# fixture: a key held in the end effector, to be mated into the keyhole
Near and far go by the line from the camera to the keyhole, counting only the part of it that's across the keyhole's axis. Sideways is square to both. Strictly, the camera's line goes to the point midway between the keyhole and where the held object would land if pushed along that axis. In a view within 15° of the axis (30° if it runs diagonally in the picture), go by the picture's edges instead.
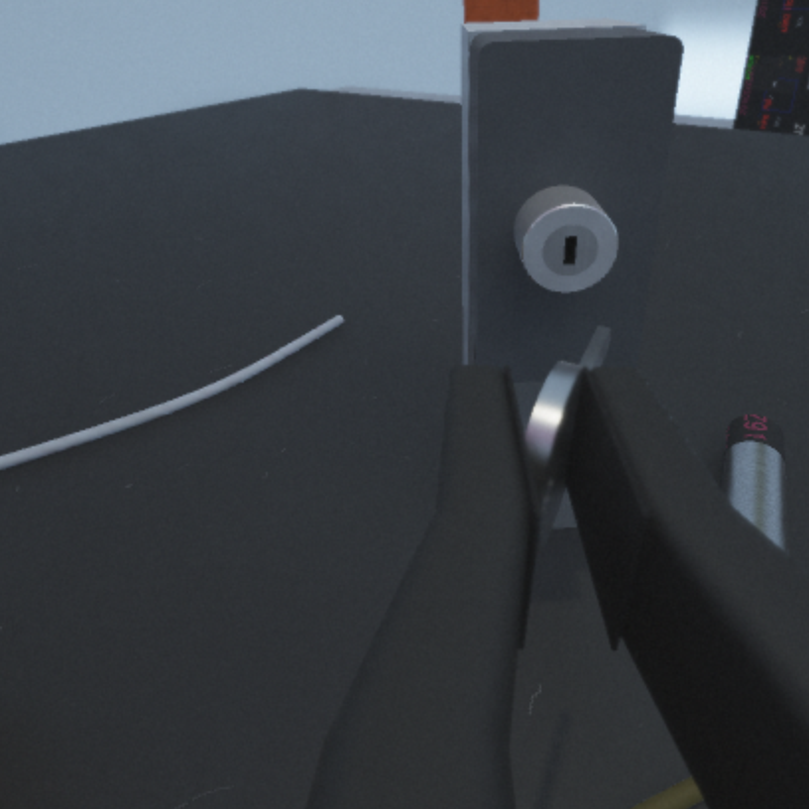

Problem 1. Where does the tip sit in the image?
[605, 334]
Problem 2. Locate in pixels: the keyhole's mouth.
[570, 250]
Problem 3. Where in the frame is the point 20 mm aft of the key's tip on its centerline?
[578, 393]
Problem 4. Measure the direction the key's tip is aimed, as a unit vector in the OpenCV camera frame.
[0.45, -0.38, 0.81]
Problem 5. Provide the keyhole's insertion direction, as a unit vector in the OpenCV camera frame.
[0.01, -0.44, 0.90]
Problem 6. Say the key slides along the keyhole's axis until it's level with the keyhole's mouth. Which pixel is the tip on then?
[569, 265]
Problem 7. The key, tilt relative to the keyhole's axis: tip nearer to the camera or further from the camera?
further
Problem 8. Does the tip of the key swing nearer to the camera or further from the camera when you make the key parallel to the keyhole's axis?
nearer
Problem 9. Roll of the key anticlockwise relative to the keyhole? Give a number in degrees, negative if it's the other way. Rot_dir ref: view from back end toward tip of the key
-2
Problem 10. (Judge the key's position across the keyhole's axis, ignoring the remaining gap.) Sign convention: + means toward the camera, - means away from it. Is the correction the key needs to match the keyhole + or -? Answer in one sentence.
The correction is +.
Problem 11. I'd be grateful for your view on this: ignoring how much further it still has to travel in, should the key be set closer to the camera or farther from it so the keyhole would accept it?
closer
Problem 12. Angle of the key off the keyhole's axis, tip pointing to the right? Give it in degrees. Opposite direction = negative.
21
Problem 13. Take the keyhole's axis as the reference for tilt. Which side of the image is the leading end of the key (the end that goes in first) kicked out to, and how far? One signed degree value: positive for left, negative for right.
-21°
